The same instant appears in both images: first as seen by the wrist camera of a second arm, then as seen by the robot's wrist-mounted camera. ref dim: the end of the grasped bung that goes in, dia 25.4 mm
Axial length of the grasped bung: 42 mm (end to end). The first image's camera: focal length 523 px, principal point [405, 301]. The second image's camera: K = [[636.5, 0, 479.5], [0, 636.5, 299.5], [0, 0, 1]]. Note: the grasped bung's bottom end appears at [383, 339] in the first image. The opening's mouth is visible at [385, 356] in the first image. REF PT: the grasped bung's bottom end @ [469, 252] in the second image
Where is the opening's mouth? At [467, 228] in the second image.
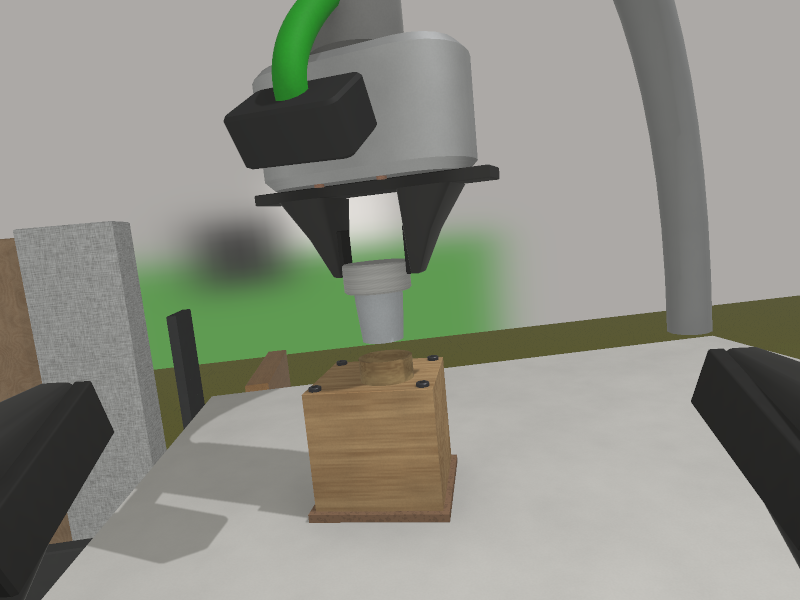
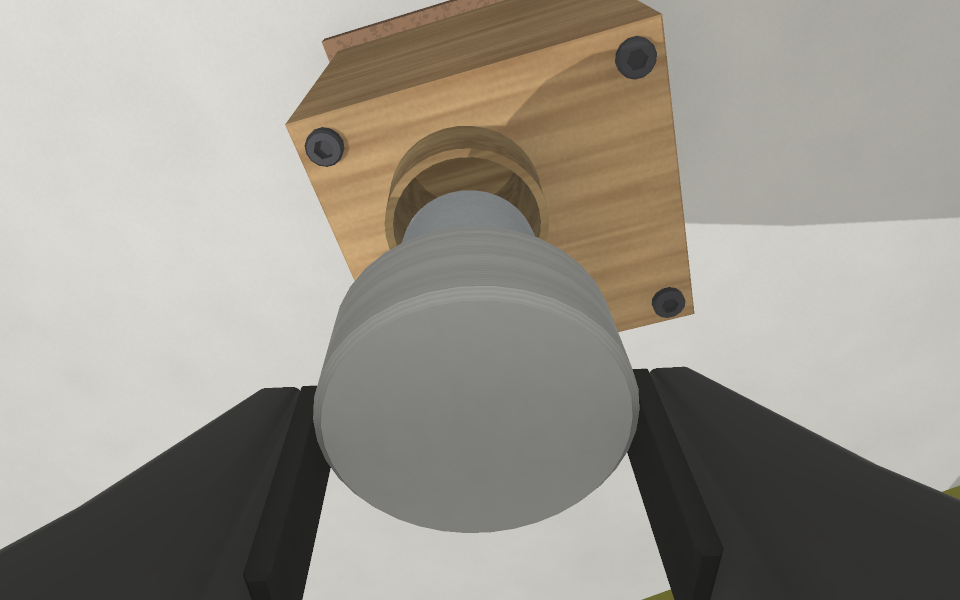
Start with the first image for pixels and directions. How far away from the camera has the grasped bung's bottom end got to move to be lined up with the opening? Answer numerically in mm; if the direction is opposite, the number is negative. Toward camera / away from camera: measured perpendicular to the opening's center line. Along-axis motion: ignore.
0.1
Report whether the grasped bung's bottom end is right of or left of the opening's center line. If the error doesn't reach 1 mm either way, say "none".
none
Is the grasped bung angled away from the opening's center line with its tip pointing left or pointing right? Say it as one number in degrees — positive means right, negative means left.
0.1
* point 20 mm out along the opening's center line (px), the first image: [381, 319]
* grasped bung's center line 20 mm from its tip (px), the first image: [379, 302]
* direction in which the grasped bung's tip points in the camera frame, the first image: [0.09, 0.99, 0.14]
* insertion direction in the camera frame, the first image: [0.09, 0.99, 0.13]
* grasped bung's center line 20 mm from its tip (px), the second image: [472, 320]
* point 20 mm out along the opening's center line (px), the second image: [470, 286]
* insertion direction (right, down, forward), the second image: [-0.04, -0.54, 0.84]
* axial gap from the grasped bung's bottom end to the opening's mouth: 9.5 mm
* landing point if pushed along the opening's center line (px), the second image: [467, 227]
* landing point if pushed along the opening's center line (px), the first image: [384, 356]
